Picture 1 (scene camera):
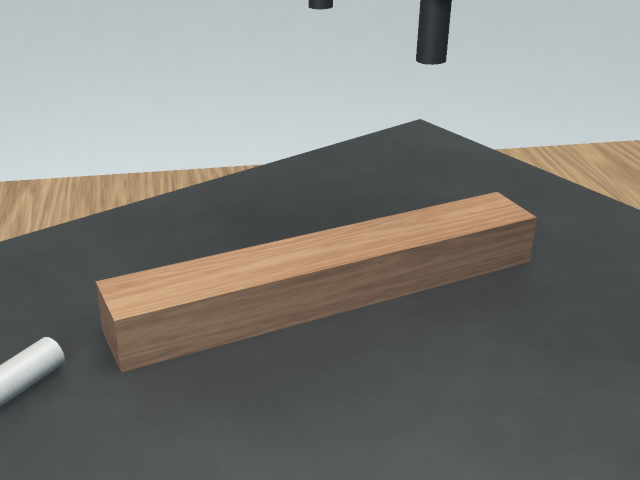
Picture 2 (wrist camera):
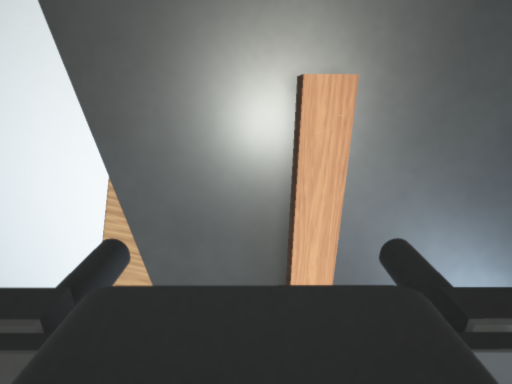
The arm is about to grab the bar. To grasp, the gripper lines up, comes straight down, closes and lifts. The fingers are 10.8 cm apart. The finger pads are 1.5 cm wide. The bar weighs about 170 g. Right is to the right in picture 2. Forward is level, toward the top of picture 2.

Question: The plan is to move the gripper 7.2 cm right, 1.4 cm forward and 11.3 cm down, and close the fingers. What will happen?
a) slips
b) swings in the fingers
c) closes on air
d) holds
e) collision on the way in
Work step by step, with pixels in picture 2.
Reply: Open fingertips: (277, 160) and (412, 160)
Their height above the table: 1.8 cm
Way in: clear.
The fingers overlap it by 1.3 cm from their tips.
Width at the pads: 3.7 cm
Once gripped, the pads press on it about 5° from head-on.
Weight: about 170 g
Center of mass: (312, 227), 6.1 cm horizontally from the middle of where it's gripped
The pads can hold that.
Answer: d
